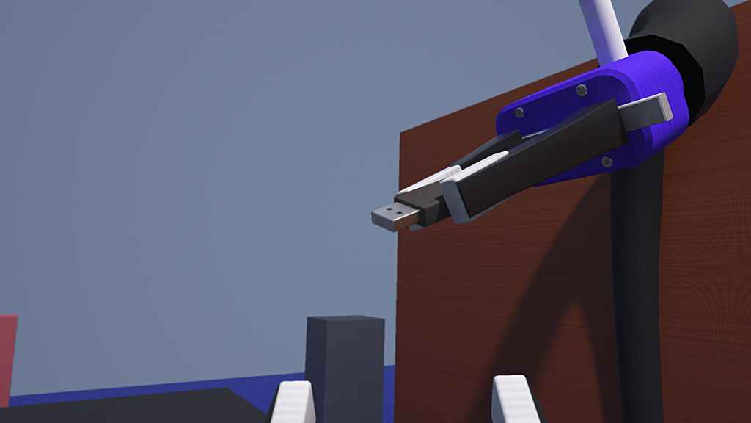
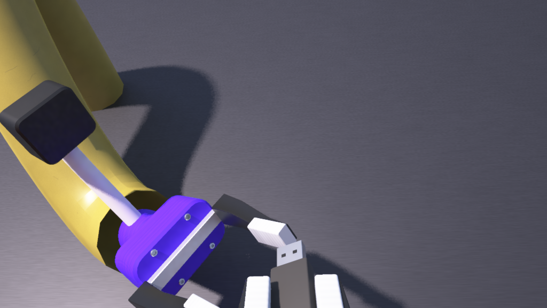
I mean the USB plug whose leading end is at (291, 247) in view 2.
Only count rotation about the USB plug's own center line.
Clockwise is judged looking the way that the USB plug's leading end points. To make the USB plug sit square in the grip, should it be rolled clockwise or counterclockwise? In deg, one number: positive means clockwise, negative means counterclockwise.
23

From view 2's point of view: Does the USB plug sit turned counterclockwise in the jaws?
yes

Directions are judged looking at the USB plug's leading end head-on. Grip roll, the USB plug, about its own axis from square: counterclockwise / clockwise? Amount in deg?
clockwise, 23°

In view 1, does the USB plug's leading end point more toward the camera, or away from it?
toward

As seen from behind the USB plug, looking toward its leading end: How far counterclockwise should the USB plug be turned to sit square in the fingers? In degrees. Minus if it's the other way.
-23
